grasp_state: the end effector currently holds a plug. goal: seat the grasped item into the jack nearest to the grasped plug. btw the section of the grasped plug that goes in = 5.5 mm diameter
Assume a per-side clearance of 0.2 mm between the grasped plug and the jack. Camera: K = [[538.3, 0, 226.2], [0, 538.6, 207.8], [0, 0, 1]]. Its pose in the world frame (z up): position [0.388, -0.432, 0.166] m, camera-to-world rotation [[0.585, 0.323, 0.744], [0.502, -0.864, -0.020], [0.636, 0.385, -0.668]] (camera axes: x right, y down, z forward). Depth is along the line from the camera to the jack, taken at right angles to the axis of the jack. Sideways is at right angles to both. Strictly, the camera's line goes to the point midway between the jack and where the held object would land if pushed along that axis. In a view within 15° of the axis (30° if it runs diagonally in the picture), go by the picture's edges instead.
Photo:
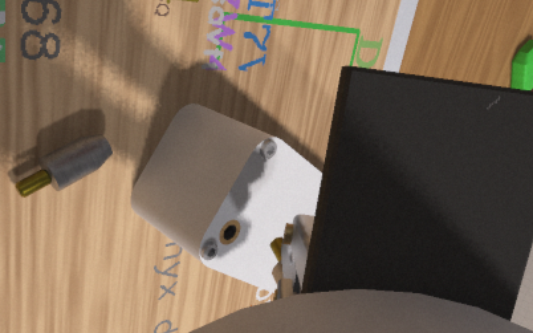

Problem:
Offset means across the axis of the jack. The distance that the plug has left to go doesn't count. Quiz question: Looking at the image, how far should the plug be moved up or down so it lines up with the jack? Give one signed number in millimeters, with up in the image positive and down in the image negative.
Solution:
-5.9 mm
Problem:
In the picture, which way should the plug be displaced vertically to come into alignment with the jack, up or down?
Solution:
Down
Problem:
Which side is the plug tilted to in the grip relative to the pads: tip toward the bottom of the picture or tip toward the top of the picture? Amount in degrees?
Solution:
Hard to tell from this view: probably between 56° up and 18° up. A closer look or another angle would help.
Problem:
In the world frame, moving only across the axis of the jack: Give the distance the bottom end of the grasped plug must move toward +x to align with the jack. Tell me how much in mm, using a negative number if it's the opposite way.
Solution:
0.2
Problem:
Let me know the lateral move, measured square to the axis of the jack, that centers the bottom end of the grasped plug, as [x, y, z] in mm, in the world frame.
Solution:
[0.2, -5.9, 0.0]
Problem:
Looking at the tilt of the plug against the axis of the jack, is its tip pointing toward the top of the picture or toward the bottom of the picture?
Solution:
up
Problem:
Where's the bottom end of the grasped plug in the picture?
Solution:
(276, 241)
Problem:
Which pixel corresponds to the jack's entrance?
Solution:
(229, 232)
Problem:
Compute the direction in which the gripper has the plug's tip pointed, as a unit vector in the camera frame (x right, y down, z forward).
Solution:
[-0.33, -0.69, 0.64]
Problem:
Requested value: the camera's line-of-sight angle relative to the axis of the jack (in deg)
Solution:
50°
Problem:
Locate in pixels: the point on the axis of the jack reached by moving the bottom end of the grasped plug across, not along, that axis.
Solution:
(267, 257)
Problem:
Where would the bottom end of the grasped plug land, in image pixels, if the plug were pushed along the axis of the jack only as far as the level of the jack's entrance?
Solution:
(238, 217)
